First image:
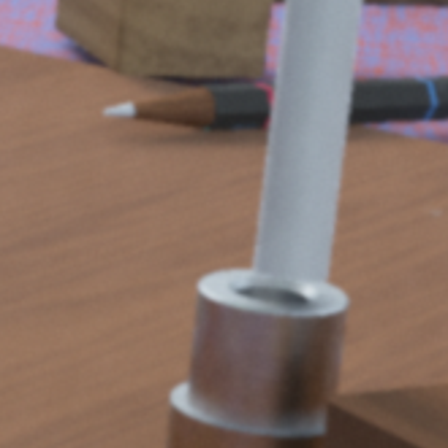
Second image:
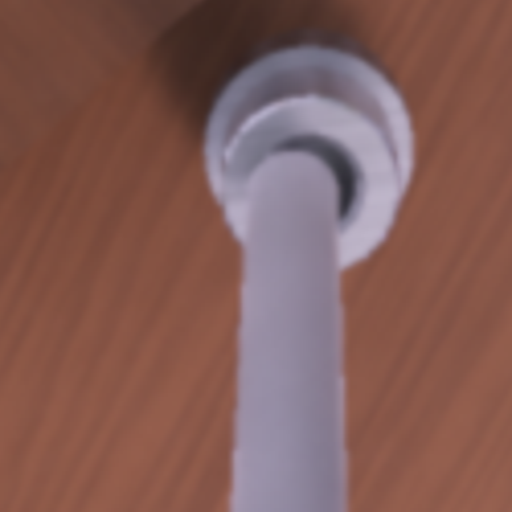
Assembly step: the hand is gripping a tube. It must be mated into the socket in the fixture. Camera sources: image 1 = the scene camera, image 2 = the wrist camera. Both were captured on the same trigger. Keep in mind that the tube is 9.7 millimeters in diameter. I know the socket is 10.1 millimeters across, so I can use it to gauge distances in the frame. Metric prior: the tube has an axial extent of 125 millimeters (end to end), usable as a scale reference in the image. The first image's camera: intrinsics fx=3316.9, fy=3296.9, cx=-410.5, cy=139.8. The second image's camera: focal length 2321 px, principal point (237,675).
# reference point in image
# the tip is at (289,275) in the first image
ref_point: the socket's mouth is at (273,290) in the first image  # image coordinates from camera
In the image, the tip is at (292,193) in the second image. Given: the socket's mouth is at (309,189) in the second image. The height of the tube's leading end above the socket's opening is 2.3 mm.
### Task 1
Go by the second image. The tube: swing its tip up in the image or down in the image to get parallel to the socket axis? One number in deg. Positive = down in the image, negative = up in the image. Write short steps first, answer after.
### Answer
Tip at (292,193)
50 mm back along its center line: (290,424)
If it were straight, that would be at (292,341)
The difference has a component of 85.4 px down in the image
At about 10.78 px/mm, that's 85.4 / 10.78 = 7.9 mm
Its rear end leans asin(7.9 / 50) = 9° that way, so its tip points up in the image
=> +9
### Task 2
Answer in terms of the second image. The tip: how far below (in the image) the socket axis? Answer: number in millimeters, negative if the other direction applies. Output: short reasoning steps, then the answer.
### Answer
Tip at (292,193), socket at (309,189)
Gap along the axis ≈ 2.3 mm
Pushed straight in, it lands at (292,188)
Its miss has a component of 1.1 px up in the image
Scale that way ≈ 9.19 px/mm
Offset = 1.1 / 9.19 = 0.1 mm
=> -0.1
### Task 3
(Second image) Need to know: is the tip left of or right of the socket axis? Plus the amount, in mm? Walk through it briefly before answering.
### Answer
Tip at (292,193), socket at (309,189)
Gap along the axis ≈ 2.3 mm
Pushed straight in, it lands at (292,188)
Its miss has a component of 17.3 px left
Scale that way ≈ 9.3 px/mm
Offset = 17.3 / 9.3 = 1.9 mm
=> left, 1.9 mm
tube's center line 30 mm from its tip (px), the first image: (317,50)
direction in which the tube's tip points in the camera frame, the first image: [-0.10, 0.99, 0.09]
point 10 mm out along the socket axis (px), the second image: (310,214)
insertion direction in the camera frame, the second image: [0.02, -0.44, 0.90]
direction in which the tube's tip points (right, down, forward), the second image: [0.02, -0.58, 0.81]
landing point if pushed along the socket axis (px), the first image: (288,292)
